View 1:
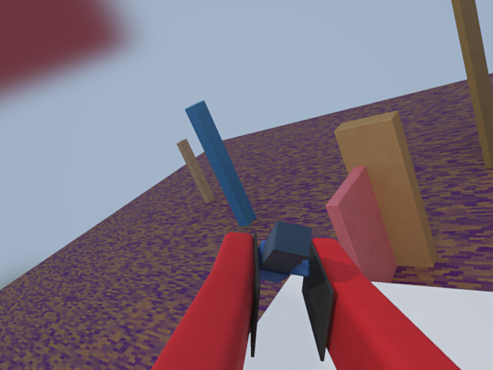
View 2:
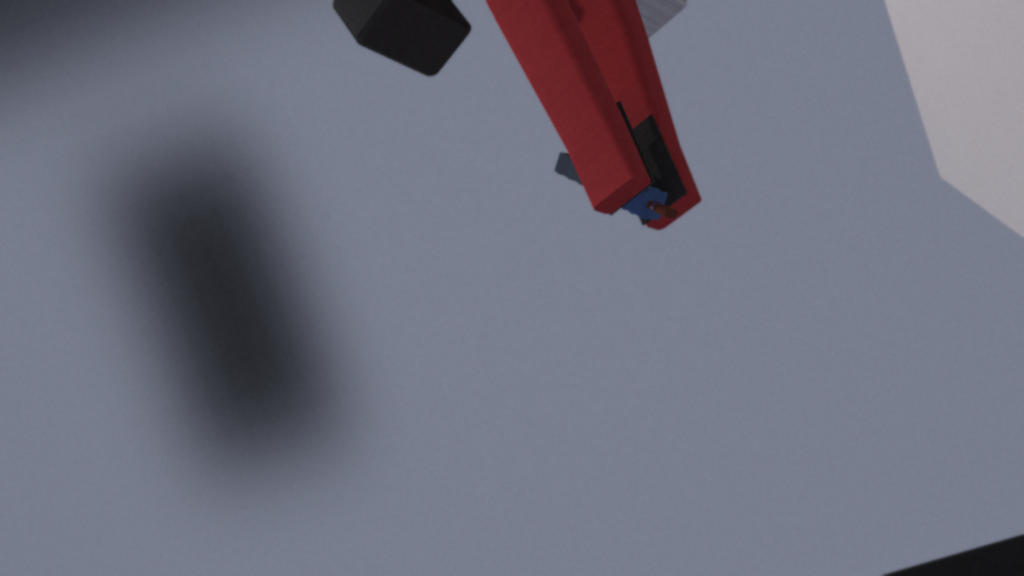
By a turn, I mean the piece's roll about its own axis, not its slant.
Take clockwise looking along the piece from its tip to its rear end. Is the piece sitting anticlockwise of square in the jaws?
yes
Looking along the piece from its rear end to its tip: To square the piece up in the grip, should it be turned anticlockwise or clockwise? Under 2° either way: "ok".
anticlockwise
